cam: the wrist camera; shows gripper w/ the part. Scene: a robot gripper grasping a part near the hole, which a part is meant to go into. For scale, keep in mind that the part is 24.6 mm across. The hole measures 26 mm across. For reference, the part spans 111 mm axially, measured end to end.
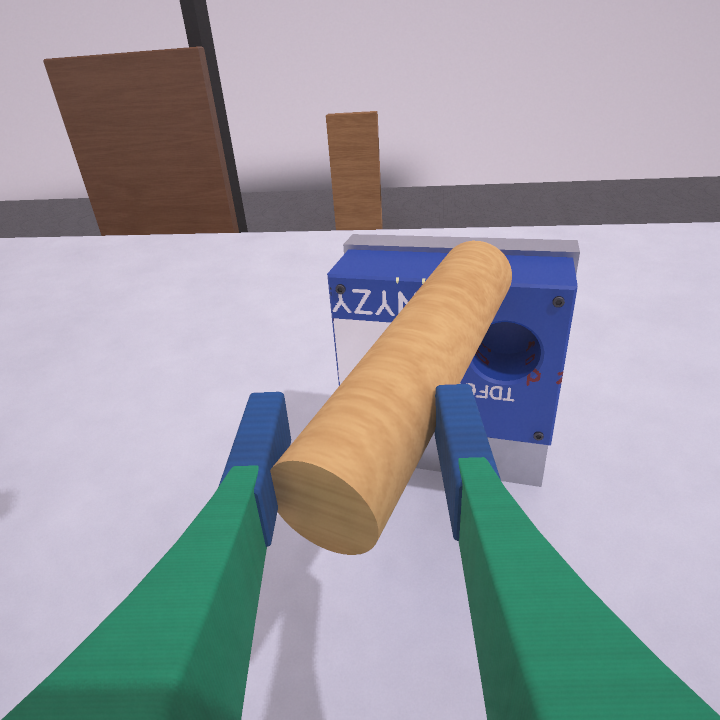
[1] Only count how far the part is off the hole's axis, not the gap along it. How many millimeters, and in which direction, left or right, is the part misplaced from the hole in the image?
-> 14.4 mm, left

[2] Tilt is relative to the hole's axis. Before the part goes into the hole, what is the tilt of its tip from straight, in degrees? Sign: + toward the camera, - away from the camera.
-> +3°

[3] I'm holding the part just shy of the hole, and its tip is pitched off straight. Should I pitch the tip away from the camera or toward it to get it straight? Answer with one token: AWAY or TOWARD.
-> AWAY

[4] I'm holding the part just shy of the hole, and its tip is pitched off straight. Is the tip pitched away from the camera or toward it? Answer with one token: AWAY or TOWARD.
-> TOWARD

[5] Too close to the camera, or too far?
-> Too close.

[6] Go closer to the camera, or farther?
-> Farther.

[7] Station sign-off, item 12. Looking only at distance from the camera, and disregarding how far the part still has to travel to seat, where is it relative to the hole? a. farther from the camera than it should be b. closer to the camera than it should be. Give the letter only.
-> b

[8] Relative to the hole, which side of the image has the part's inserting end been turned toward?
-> Right

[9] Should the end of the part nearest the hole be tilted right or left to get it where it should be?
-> left
